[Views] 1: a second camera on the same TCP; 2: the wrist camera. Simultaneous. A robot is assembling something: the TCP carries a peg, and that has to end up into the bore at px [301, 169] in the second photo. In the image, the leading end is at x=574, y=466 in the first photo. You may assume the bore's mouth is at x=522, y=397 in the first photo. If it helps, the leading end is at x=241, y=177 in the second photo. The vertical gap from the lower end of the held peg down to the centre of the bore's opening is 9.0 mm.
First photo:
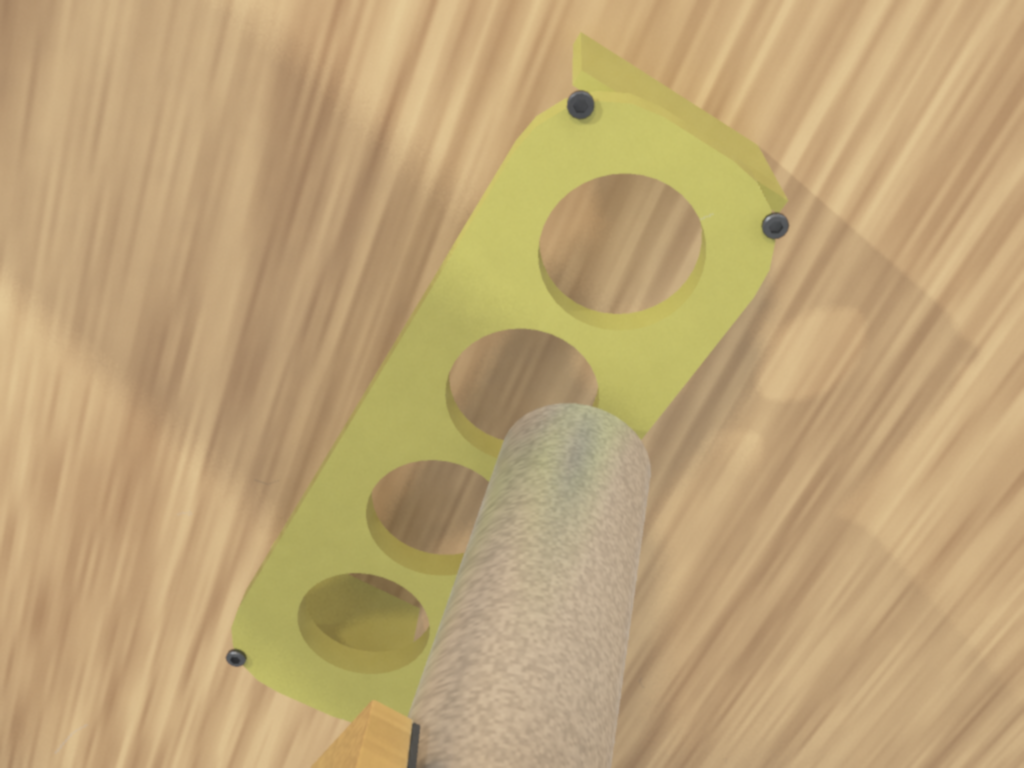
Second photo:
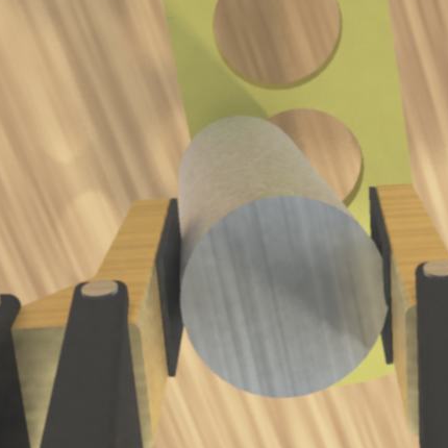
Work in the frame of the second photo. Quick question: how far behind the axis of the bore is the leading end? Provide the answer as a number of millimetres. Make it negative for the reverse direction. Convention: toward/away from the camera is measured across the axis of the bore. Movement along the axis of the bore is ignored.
-2
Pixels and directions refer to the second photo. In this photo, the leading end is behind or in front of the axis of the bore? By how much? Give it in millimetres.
In front, 2 mm
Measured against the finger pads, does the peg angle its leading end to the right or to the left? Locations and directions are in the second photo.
Left
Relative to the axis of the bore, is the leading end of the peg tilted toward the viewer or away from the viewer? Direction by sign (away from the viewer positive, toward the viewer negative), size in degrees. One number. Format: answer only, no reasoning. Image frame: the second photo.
8
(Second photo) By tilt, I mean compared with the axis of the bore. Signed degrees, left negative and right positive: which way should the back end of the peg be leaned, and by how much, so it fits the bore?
-4°
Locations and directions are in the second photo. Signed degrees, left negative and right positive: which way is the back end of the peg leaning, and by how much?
+4°
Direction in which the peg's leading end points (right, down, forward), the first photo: [0.19, -0.54, 0.82]
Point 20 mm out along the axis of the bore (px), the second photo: x=306, y=194
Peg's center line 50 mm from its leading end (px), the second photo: x=257, y=221
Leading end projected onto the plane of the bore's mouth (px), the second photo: x=241, y=166
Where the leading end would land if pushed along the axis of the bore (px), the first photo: x=574, y=442
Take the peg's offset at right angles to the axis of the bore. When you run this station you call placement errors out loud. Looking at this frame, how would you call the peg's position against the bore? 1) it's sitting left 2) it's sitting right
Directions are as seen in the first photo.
2
